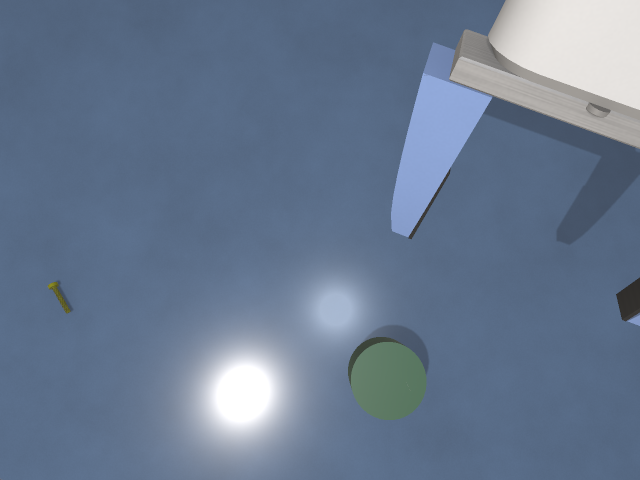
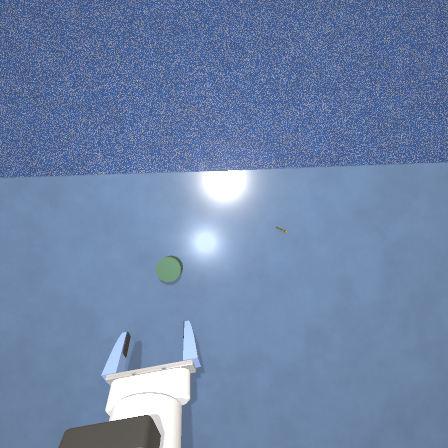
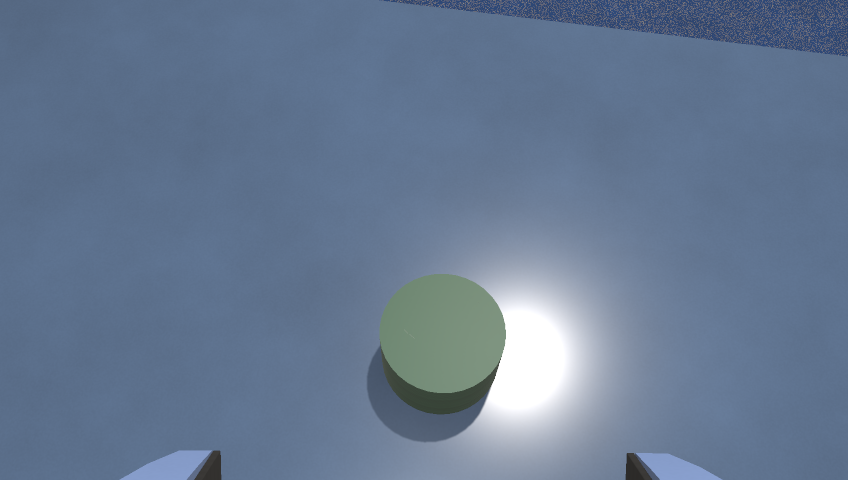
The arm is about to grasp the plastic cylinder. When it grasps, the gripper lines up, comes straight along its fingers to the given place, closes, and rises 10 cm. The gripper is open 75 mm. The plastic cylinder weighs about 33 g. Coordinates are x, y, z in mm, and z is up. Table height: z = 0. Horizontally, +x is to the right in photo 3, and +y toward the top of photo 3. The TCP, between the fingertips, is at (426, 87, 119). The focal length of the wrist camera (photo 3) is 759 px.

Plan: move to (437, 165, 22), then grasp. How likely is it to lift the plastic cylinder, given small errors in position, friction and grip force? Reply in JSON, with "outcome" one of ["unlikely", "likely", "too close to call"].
{"outcome": "likely"}

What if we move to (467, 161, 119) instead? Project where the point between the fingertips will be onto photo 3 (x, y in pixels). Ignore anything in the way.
(600, 152)

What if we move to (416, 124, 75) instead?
(385, 364)
